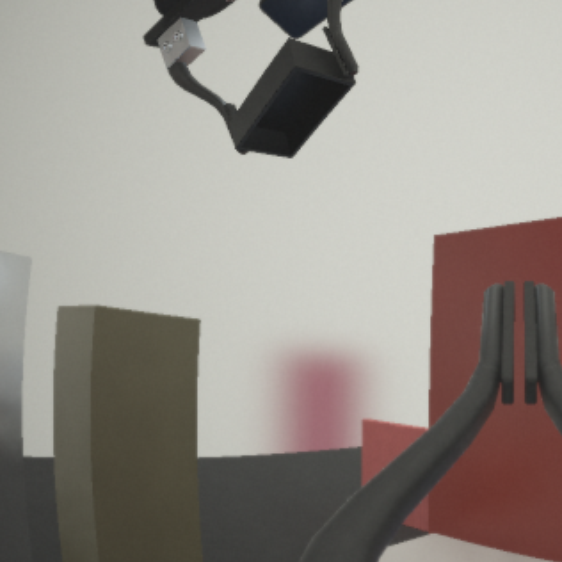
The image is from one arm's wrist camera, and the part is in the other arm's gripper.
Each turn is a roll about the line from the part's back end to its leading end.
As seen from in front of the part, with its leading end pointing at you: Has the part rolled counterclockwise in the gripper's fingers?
Yes
